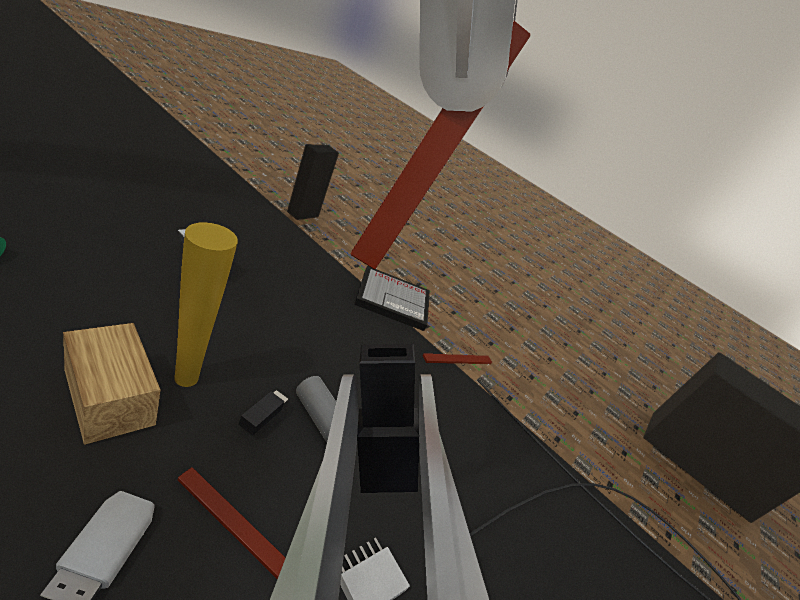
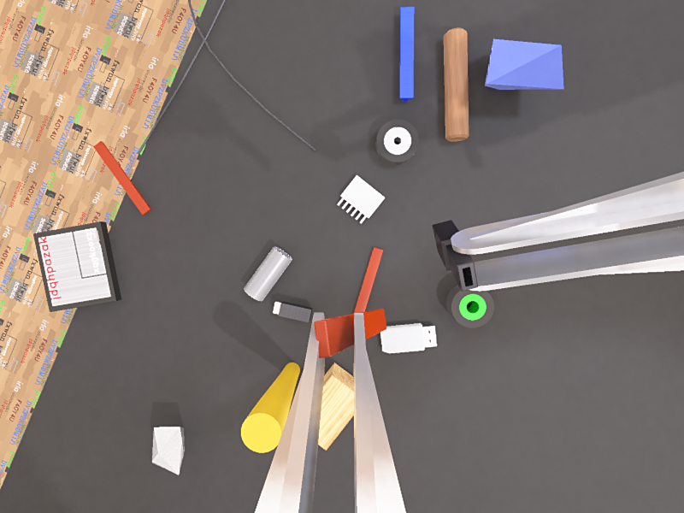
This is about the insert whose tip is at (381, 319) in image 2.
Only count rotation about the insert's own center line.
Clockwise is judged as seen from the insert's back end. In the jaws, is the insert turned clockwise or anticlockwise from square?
Anticlockwise

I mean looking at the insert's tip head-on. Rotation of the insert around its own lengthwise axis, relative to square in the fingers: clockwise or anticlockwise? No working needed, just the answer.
Clockwise

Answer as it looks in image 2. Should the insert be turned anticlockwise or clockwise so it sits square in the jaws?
Clockwise
